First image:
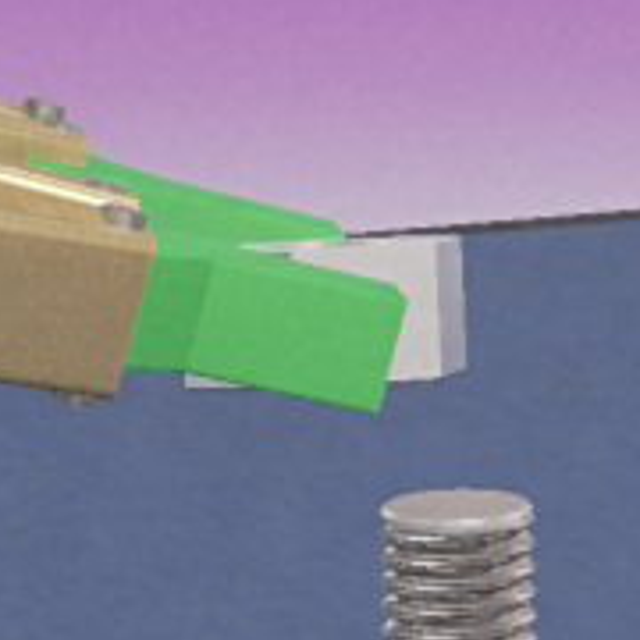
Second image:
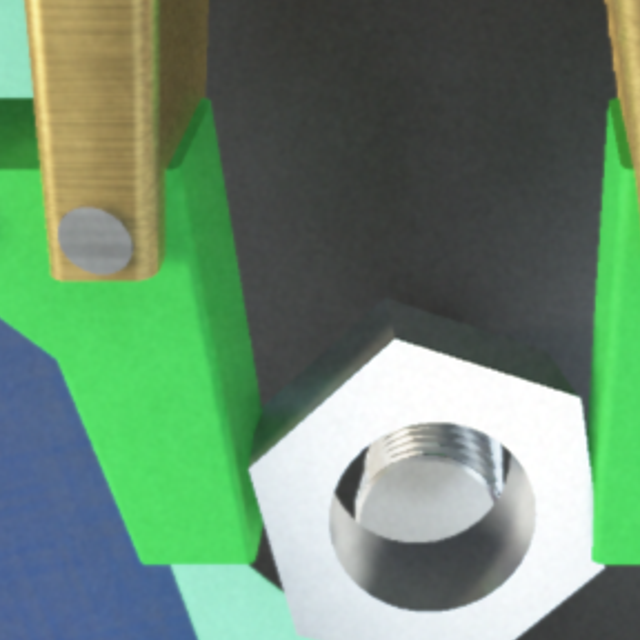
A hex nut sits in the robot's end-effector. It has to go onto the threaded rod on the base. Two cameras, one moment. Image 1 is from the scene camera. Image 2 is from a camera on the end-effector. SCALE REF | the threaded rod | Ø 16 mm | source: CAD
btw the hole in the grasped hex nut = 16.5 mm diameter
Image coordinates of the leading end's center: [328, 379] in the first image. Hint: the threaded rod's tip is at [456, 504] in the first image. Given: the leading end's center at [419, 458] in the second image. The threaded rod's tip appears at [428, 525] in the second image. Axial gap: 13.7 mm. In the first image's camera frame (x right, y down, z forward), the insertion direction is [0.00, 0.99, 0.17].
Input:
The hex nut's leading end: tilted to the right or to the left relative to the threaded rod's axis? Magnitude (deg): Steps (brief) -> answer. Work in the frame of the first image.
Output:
Leading end at [328, 379]
10 mm back along its center line: [323, 280]
If it were straight, that would be at [325, 281]
The difference has a component of 2.7 px to the left
At about 10.04 px/mm, that's 2.7 / 10.04 = 0.3 mm
Its rear end leans asin(0.3 / 10) = 2° that way, so its leading end points to the right
Answer: 2 deg right
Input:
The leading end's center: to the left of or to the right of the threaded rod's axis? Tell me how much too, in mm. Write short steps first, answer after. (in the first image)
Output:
Leading end at [328, 379], threaded rod at [456, 504]
Gap along the axis ≈ 13.7 mm
Pushed straight on, it lands at [331, 512]
Its miss has a component of 125.4 px to the left
Scale that way ≈ 9.93 px/mm
Offset = 125.4 / 9.93 = 12.6 mm
Answer: 12.6 mm left
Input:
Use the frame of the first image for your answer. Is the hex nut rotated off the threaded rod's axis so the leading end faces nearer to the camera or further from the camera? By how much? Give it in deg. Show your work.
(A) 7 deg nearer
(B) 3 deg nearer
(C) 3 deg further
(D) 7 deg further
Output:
Leading end at [328, 379]
10 mm back along its center line: [323, 280]
If it were straight, that would be at [325, 281]
The difference has a component of 2.2 px further from the camera
At about 1.71 px/mm, that's 2.2 / 1.71 = 1.3 mm
Its rear end leans asin(1.3 / 10) = 7° that way, so its leading end points nearer to the camera
Answer: A
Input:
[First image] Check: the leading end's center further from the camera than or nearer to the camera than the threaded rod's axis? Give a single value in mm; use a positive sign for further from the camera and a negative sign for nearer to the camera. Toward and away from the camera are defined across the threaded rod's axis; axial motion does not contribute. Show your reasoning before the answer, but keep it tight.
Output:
The first image: leading end at [328, 379], threaded rod at [456, 504]
The second image: leading end at [419, 458], threaded rod at [428, 525]
Let g be the gap along the axis, d the offset away from the first image's camera, and s the offset to the right in the first image
s ≈ -12.6 mm
In the first image it looks 12.9 mm out along the axis: 0.98 g + 0.21 d = 12.9
In the second image it looks -1.4 mm across the axis (right is positive): 1.0 d - 0.06 s = -1.4
Solving: g = 13.6 mm, d = -2.2 mm
Answer: -2.2
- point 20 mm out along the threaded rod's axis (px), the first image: [452, 311]
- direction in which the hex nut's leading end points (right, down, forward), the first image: [0.04, 1.00, 0.04]
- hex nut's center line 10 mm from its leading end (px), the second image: [429, 502]
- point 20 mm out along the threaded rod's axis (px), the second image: [420, 618]
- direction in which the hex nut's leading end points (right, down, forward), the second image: [-0.14, -0.43, 0.89]
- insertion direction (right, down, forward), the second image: [-0.01, -0.44, 0.90]
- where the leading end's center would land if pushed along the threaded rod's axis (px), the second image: [425, 408]
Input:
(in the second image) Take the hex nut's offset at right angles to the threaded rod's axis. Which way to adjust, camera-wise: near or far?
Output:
Far.
